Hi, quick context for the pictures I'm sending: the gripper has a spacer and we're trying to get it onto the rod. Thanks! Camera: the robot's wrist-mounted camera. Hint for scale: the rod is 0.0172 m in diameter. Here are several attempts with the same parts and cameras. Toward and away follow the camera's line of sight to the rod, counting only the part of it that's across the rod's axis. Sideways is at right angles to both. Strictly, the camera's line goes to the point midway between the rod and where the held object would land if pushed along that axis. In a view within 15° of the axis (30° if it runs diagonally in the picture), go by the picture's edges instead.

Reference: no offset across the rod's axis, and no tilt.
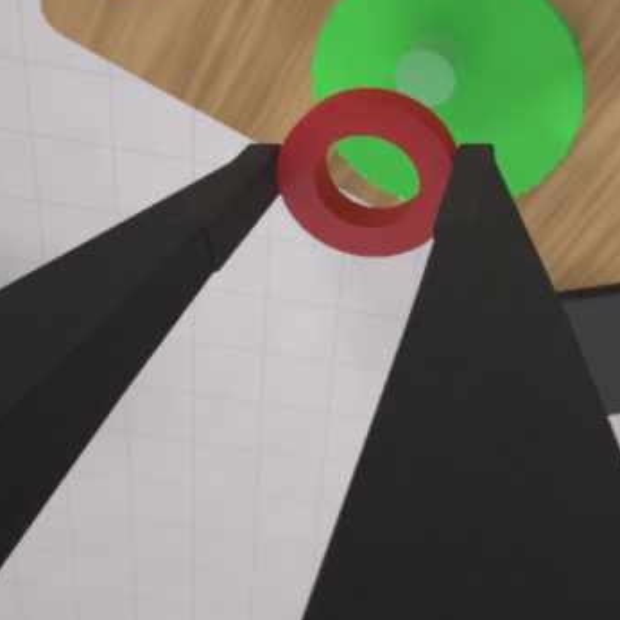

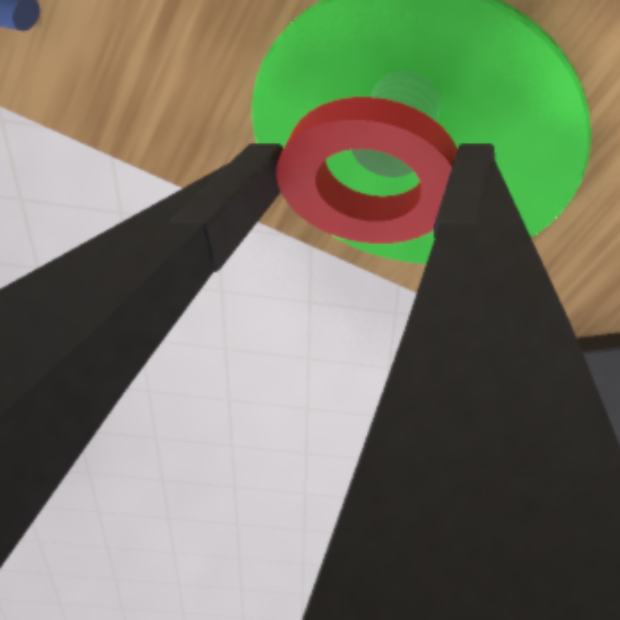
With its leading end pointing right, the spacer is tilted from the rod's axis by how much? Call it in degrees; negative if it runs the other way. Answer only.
-4
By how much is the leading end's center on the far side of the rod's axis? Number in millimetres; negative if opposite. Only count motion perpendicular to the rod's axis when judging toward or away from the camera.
-2
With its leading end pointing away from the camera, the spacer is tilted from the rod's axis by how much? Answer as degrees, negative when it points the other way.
-7
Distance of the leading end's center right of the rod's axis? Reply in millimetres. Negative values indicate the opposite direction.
-1

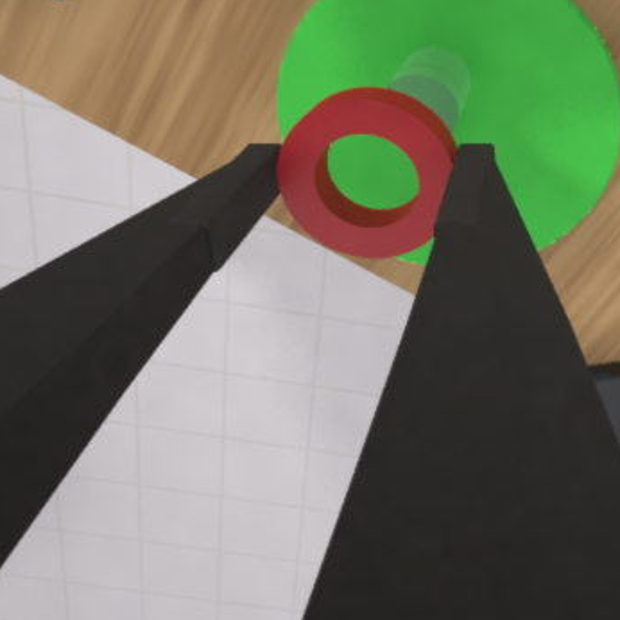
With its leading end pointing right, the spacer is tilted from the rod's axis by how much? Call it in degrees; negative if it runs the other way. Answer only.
1
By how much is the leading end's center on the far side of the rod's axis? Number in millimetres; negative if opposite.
11
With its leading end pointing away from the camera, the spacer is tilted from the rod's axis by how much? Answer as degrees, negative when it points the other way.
0
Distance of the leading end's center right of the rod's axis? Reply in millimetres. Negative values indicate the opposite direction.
-2

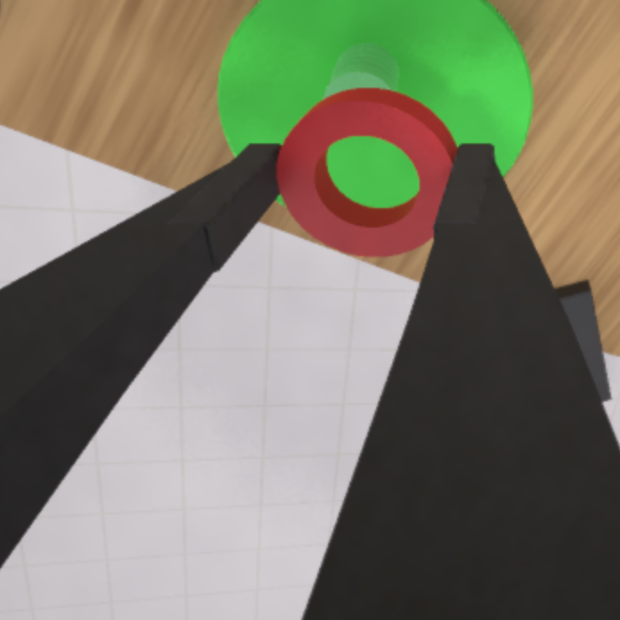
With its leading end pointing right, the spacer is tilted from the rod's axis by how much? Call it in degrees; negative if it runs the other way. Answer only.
11
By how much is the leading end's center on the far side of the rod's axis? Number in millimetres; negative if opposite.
-2
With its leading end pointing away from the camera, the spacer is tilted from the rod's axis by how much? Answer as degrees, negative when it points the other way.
0
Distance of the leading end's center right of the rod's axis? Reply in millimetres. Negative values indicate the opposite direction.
7

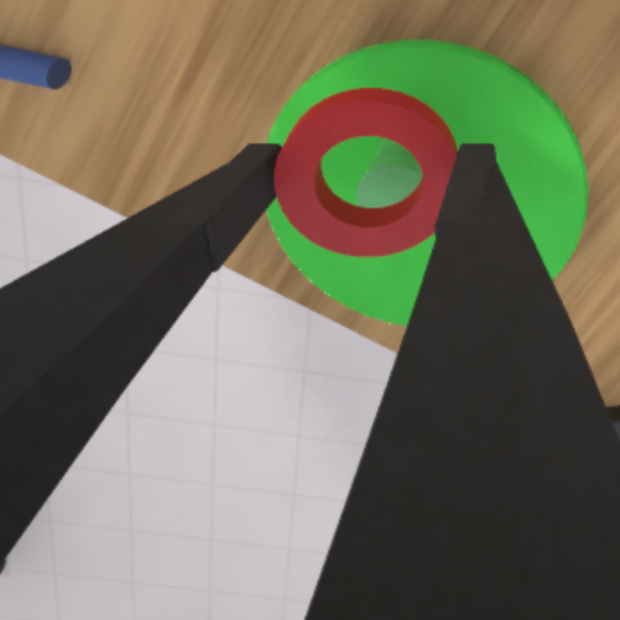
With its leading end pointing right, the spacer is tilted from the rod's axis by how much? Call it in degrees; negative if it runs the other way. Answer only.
-8
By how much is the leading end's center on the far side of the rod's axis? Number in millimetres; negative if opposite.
-13
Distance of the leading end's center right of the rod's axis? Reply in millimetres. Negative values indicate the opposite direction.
-7

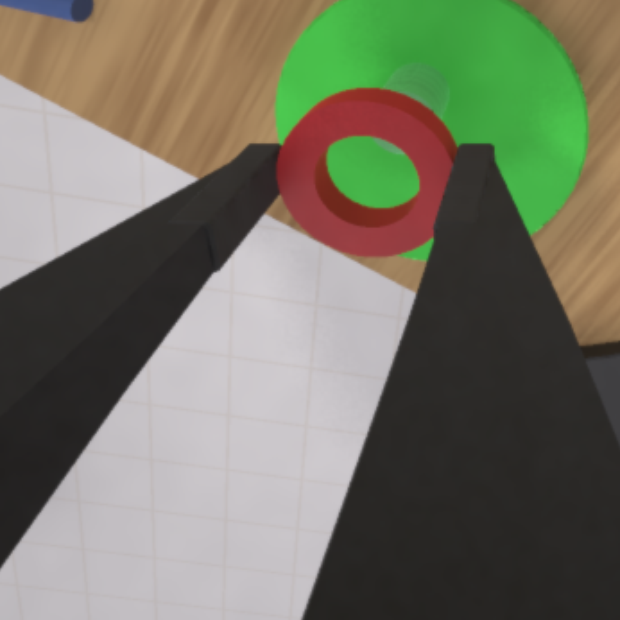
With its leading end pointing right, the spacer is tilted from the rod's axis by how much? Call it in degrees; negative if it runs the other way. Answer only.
0
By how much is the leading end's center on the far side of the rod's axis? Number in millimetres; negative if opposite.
-1
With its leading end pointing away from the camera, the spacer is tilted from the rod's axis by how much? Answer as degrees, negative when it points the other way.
0
